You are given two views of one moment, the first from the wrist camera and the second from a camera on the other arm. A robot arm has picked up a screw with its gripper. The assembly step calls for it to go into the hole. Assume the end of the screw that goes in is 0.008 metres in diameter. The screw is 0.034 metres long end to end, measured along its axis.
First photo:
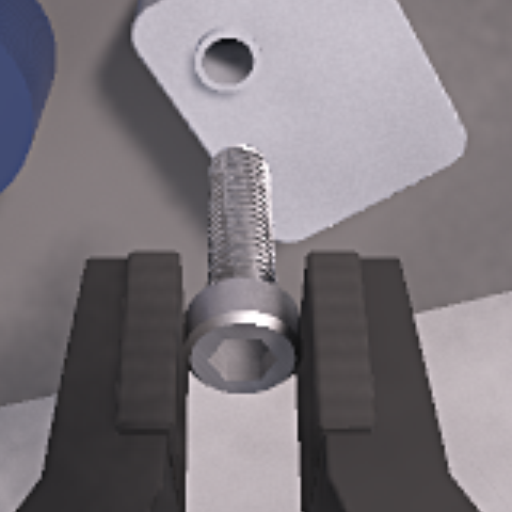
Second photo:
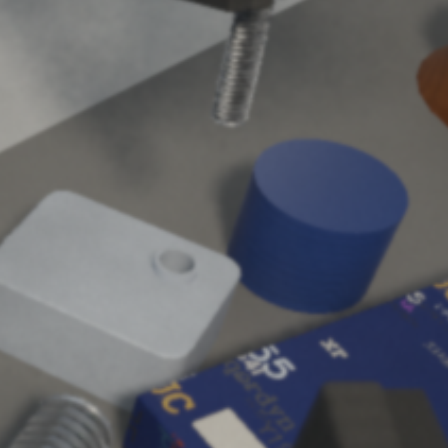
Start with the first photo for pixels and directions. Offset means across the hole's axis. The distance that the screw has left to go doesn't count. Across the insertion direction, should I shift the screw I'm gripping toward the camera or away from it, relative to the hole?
I should shift it away from the camera.

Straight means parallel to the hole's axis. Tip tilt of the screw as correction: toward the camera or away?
As correction, the tip should be tilted 6° away from the camera.

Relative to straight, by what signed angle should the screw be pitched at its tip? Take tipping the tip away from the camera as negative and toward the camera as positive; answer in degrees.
-6°

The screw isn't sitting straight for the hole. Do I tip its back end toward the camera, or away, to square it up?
Toward

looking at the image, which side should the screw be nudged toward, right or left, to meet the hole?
left

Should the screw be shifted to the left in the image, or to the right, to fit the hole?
It should be shifted to the left.
